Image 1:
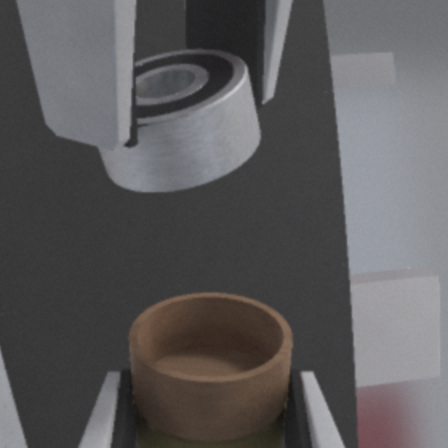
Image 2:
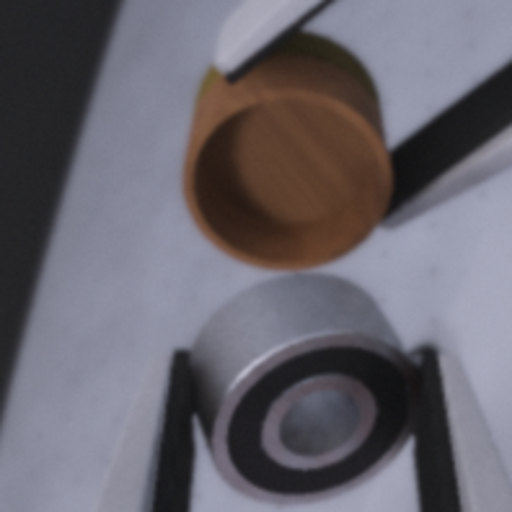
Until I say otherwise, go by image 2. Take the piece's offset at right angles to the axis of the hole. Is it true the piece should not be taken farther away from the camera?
Yes
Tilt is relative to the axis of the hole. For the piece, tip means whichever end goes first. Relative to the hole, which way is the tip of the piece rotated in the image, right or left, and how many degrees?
Left, 17 degrees
